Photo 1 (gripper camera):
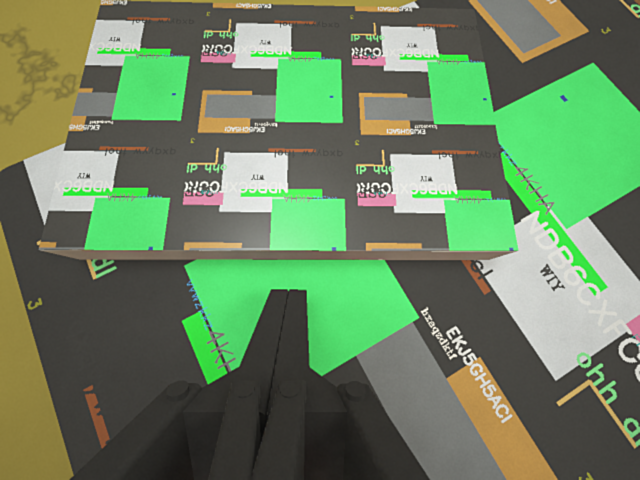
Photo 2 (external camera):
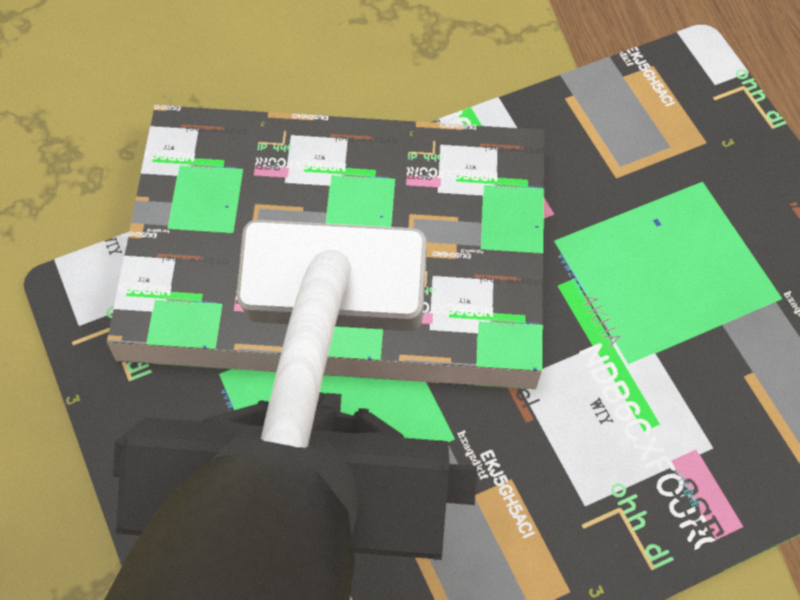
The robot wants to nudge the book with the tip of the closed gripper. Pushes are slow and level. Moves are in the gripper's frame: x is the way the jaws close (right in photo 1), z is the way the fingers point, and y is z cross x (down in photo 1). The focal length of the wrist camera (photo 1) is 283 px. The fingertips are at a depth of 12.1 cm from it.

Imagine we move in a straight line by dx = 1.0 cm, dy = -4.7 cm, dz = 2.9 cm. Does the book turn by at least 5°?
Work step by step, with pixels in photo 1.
The push goes from (288, 312) to (315, 192).
In photo 1, it goes mostly up.
The center of mass is at (289, 126).
The push's line passes right of the center of mass.
Pushing up, right of the center of mass, turns it counterclockwise.
Answer: Yes

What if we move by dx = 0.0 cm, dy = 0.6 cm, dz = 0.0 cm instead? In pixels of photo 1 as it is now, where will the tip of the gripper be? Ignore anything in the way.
(289, 323)
